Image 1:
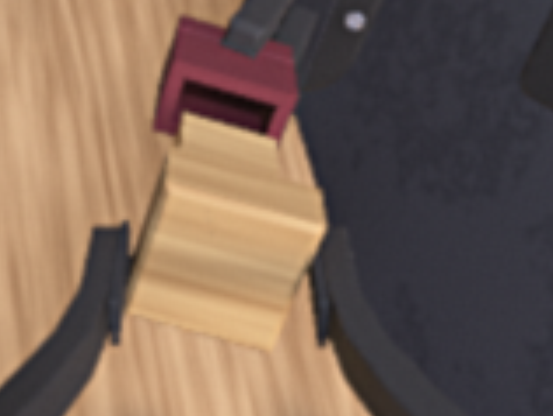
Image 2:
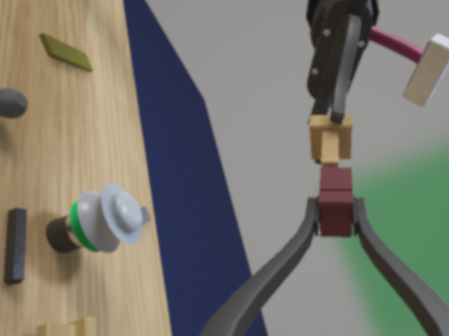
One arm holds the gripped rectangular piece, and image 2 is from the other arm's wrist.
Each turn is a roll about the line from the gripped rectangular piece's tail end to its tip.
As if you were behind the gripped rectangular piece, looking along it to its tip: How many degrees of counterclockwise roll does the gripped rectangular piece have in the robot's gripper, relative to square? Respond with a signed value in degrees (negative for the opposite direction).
-17.8
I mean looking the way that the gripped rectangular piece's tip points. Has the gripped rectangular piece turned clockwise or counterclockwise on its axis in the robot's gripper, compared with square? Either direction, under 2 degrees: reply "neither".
Clockwise
